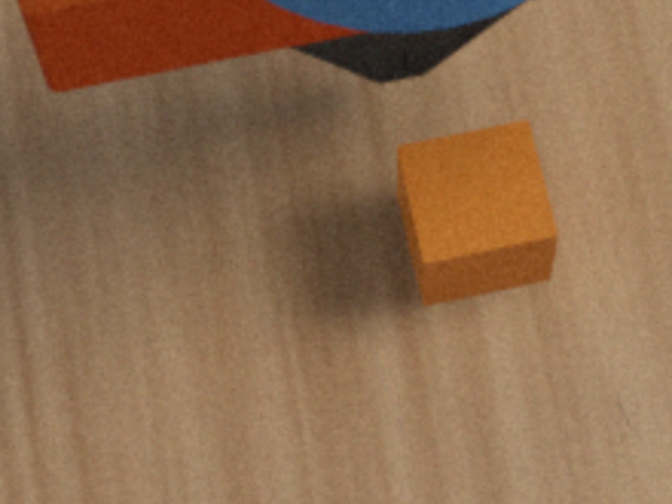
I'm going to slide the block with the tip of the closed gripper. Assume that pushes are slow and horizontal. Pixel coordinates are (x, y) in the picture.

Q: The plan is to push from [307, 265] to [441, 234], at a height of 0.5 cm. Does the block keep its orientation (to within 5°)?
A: Yes
